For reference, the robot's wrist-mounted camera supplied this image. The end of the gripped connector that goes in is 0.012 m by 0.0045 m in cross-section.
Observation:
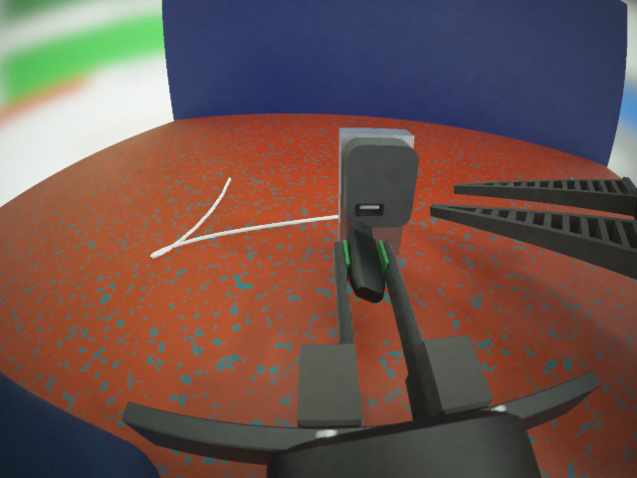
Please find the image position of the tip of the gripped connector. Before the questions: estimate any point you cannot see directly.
(358, 225)
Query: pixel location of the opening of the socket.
(369, 209)
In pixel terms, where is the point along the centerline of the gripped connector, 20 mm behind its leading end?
(362, 249)
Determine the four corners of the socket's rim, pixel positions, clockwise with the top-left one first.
(357, 205), (382, 205), (381, 214), (356, 214)
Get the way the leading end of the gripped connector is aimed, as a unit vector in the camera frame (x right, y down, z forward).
[0.04, -0.55, 0.83]
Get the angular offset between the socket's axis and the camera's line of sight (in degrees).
29
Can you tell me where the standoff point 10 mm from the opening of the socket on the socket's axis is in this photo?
(372, 220)
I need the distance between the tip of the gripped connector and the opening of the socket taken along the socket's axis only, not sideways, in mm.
4.5
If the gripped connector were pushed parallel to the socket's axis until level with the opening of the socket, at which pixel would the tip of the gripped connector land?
(357, 221)
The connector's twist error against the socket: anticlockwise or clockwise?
The twist error is clockwise.
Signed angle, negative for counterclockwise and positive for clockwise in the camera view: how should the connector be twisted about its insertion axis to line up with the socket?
-30°
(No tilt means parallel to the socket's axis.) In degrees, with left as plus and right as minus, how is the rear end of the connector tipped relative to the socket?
+2°
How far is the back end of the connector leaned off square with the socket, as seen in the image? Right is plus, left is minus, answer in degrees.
-2°
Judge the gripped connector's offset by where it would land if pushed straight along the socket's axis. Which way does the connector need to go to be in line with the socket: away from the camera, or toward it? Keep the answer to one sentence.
It needs to go toward the camera.
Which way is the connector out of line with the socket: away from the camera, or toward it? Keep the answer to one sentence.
It is out of line away from the camera.
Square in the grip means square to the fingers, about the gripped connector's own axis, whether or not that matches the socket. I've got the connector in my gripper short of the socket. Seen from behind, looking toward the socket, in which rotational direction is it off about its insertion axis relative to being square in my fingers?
Clockwise
